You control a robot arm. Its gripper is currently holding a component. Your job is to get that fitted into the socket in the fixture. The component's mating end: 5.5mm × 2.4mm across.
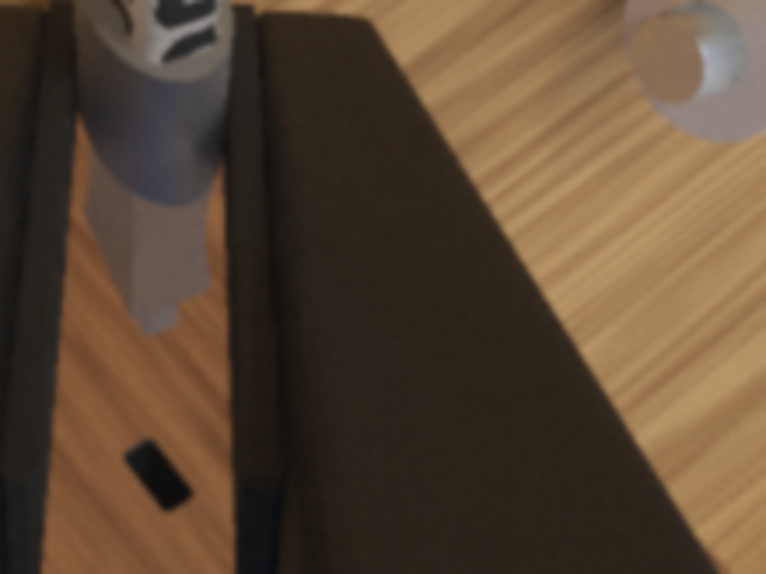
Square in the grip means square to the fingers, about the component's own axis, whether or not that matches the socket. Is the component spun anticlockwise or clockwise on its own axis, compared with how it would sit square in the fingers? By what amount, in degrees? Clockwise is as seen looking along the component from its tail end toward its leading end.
anticlockwise, 23.8°

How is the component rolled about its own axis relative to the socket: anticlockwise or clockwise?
clockwise

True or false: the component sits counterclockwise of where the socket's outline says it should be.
False.

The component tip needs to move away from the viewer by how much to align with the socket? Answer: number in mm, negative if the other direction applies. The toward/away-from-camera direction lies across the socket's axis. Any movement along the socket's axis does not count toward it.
0.7

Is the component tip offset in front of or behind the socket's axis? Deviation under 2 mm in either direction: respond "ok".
ok

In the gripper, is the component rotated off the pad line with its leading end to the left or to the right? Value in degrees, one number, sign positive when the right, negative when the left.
0.0

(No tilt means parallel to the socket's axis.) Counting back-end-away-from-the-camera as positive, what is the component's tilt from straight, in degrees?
-3.8 degrees

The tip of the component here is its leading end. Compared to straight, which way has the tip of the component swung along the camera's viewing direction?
Away from the camera
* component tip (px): (145, 297)
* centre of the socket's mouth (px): (158, 474)
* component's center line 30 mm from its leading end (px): (151, 33)
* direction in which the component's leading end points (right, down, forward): [-0.01, 0.58, 0.81]
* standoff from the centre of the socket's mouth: 27.2 mm
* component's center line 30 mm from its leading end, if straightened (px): (146, 3)
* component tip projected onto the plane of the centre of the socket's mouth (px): (144, 482)
